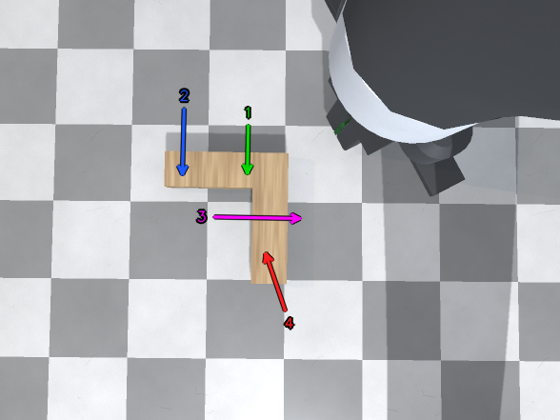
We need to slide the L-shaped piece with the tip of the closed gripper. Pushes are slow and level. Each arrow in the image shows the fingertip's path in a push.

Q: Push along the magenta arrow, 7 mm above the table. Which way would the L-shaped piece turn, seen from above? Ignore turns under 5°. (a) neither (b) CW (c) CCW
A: c
